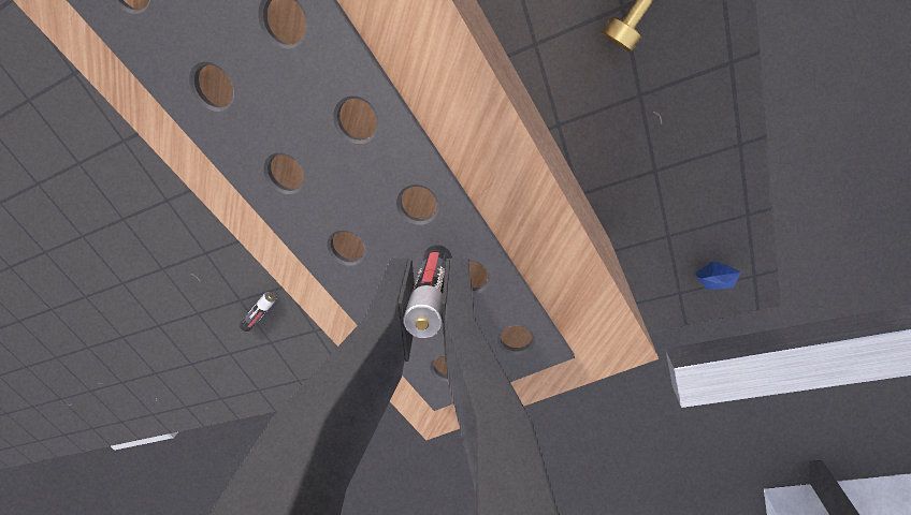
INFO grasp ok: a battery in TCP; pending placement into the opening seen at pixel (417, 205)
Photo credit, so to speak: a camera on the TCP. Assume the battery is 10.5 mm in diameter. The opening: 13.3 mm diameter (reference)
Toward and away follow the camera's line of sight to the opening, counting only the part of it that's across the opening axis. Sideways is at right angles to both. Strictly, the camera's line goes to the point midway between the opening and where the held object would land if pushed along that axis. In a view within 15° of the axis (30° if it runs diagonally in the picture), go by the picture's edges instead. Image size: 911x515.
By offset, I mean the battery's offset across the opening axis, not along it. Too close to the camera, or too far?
Too far.

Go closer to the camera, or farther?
Closer.

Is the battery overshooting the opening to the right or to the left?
right

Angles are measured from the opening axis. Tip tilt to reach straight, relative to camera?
7° toward the camera.
